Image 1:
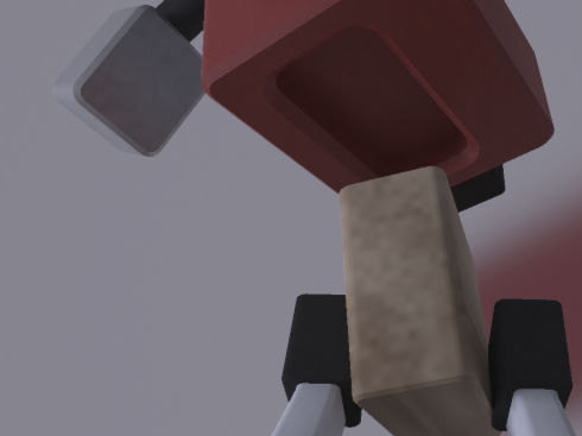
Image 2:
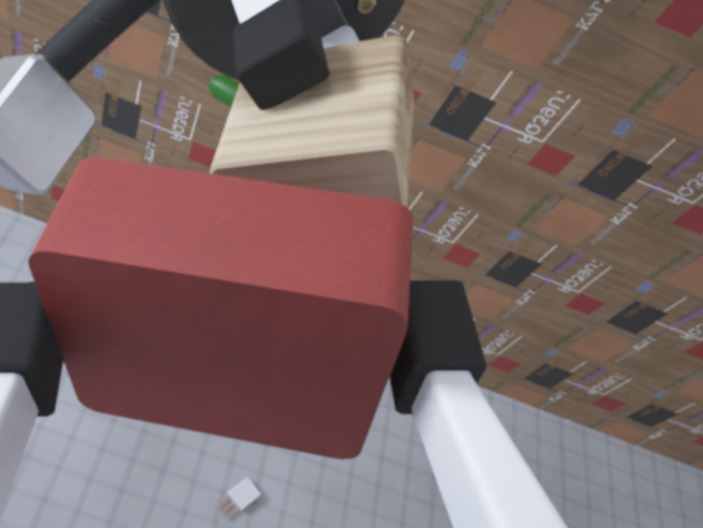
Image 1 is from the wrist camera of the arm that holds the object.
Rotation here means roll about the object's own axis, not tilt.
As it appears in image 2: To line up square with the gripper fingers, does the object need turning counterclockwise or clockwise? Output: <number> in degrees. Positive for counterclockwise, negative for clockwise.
13
